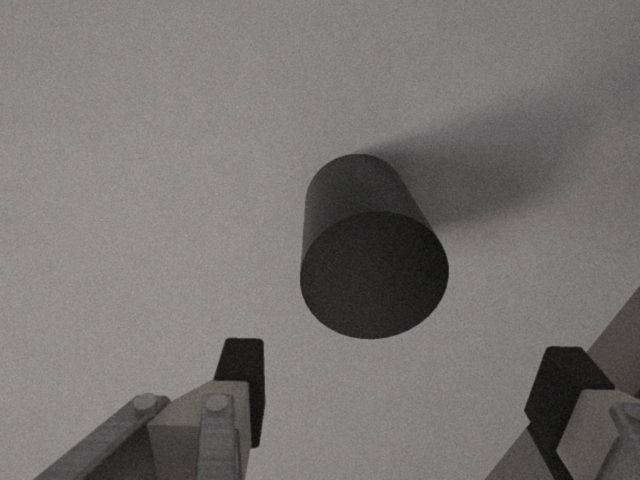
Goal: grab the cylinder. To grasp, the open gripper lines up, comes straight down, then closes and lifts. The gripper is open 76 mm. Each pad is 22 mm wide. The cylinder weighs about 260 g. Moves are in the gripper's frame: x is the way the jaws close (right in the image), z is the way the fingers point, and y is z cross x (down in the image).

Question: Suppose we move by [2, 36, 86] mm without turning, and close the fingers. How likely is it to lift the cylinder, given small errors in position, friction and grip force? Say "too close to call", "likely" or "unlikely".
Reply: too close to call
